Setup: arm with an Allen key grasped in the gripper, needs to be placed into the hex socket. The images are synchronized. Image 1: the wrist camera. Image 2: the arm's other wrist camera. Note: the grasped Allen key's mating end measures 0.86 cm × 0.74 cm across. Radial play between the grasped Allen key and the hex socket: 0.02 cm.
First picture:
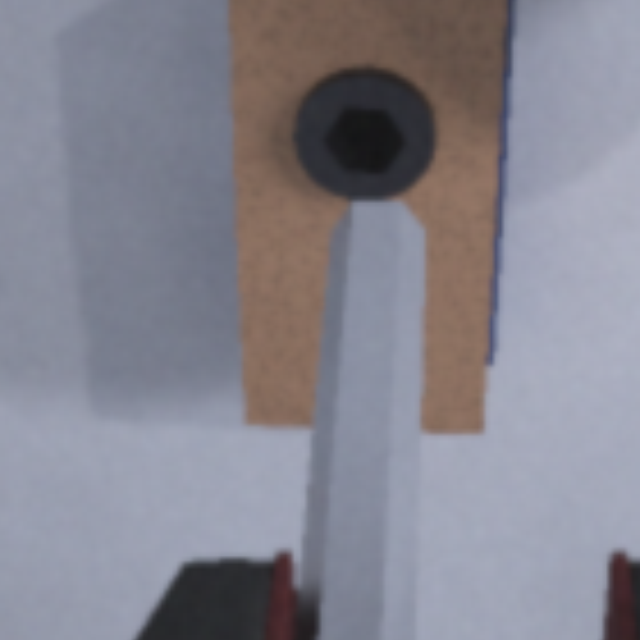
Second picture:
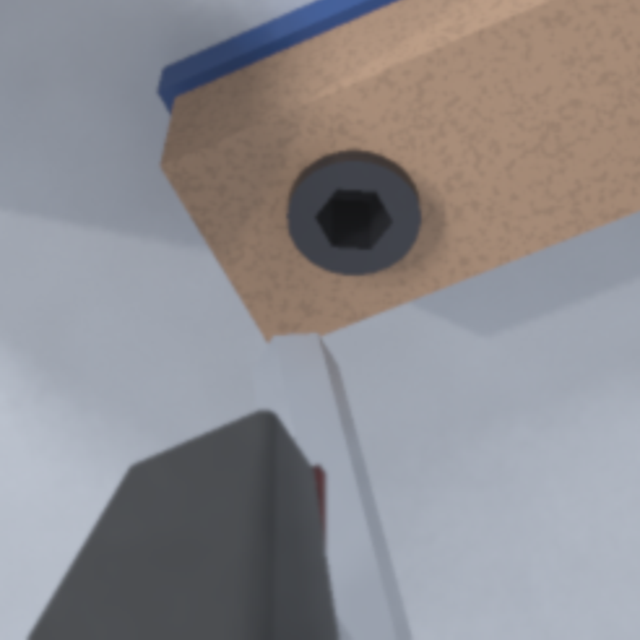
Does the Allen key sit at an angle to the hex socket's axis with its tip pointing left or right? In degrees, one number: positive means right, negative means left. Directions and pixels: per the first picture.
-1
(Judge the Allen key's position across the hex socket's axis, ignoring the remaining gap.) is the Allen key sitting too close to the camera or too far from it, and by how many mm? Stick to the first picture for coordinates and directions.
too close to the camera, 5.5 mm
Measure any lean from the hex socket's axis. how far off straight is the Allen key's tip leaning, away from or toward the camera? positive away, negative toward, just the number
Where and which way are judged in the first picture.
-10°
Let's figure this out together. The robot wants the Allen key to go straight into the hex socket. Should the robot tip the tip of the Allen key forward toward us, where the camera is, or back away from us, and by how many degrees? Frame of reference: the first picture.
Back away from us, 10 degrees.
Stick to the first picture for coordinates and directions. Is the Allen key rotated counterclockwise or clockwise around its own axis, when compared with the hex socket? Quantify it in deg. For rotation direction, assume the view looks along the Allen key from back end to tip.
counterclockwise, 2°
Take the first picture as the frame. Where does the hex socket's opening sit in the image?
[364, 141]
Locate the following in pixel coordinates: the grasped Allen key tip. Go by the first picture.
[378, 227]
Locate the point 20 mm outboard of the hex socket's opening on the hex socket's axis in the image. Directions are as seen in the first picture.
[353, 241]
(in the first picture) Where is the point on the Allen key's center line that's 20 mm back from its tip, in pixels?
[368, 392]
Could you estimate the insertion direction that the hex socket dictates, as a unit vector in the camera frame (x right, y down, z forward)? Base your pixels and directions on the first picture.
[0.00, -0.37, 0.93]
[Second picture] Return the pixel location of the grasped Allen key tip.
[294, 364]
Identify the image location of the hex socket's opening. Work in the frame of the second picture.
[353, 219]
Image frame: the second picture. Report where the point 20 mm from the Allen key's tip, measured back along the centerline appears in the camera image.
[324, 498]
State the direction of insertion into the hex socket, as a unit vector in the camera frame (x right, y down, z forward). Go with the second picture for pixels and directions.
[0.01, -0.38, 0.92]
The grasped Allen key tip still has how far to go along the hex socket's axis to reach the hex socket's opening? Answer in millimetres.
25.7 mm
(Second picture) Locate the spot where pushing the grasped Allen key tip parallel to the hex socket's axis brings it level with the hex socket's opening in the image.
[302, 219]
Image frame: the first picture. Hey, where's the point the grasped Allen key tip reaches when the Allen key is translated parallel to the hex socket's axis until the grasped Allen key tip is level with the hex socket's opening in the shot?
[389, 97]
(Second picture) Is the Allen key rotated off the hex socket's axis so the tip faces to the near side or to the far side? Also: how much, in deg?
far side, 5°
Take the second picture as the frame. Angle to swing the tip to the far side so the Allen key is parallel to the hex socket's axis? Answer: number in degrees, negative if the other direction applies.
-5
